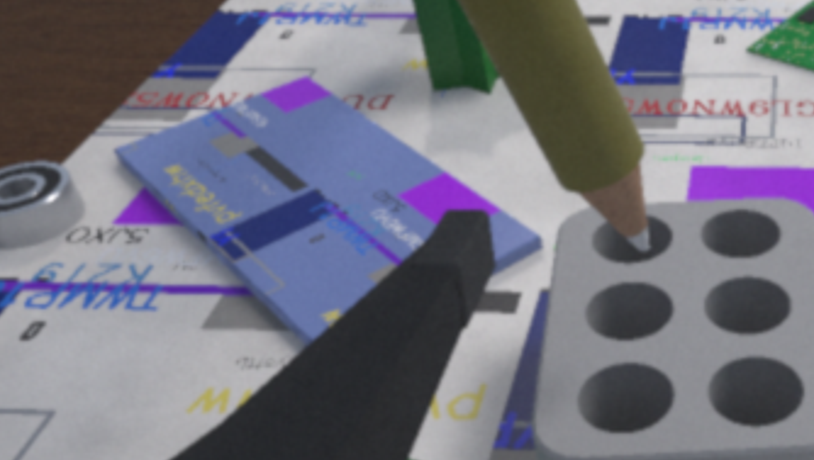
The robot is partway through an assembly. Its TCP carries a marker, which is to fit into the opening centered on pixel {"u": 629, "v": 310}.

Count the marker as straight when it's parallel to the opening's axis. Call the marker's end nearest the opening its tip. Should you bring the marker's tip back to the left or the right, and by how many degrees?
The left, 18°
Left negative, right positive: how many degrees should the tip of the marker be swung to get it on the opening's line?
-18°
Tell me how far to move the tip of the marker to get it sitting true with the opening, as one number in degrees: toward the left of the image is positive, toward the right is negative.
18°
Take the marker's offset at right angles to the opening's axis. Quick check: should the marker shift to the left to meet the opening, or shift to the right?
It should shift to the left.
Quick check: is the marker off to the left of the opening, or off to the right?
It's off to the right.
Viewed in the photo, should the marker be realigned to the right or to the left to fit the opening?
Left
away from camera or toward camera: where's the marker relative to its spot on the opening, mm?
toward camera, 13.5 mm
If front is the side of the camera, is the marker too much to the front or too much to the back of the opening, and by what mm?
Too much to the front, 13.5 mm.
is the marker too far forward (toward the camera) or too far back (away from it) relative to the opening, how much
too far forward, 13.5 mm
